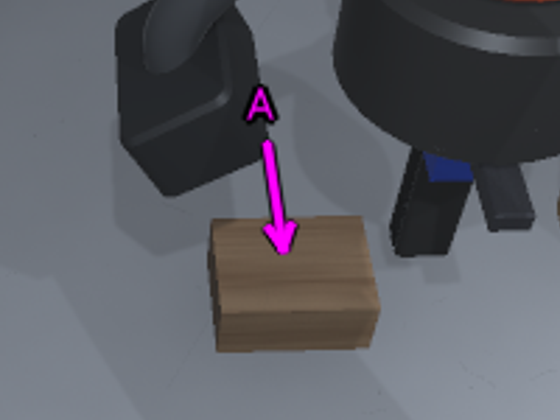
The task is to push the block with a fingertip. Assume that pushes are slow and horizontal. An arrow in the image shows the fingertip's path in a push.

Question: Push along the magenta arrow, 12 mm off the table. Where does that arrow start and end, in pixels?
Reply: From (267, 144) to (283, 248)

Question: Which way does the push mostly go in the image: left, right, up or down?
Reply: down

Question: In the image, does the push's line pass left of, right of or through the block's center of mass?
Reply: Through it

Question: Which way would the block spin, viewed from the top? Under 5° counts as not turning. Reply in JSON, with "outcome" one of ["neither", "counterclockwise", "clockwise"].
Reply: {"outcome": "neither"}
